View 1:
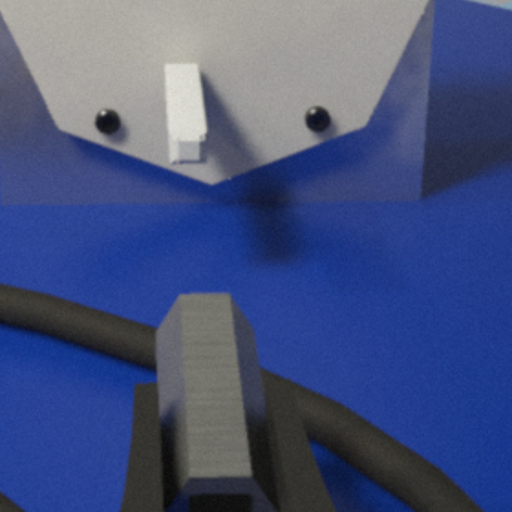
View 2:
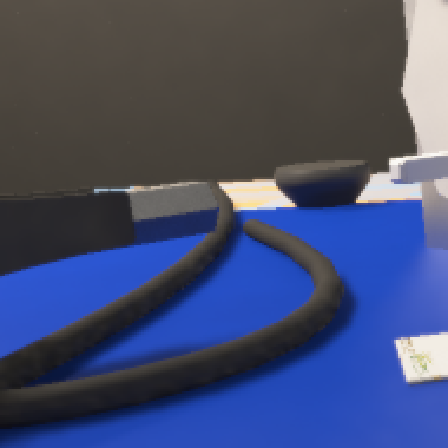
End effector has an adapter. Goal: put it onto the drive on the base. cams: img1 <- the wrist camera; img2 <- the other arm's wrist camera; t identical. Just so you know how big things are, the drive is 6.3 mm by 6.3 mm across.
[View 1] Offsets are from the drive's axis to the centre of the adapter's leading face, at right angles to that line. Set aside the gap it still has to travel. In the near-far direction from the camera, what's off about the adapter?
It's too far from the camera.

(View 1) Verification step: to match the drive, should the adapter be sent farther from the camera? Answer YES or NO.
NO

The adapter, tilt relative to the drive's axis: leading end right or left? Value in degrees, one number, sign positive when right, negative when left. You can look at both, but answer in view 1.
0
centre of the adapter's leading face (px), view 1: (205, 329)
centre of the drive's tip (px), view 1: (188, 150)
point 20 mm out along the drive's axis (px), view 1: (194, 204)
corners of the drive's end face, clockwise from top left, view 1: (173, 136), (204, 136), (204, 164), (173, 164)
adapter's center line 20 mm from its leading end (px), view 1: (212, 423)
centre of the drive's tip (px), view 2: (395, 172)
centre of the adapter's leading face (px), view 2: (205, 206)
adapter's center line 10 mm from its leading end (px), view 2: (162, 212)
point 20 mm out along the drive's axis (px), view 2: (330, 182)
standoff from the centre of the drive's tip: 53 mm
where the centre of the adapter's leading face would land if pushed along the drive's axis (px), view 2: (395, 176)
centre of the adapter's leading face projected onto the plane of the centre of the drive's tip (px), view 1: (188, 156)
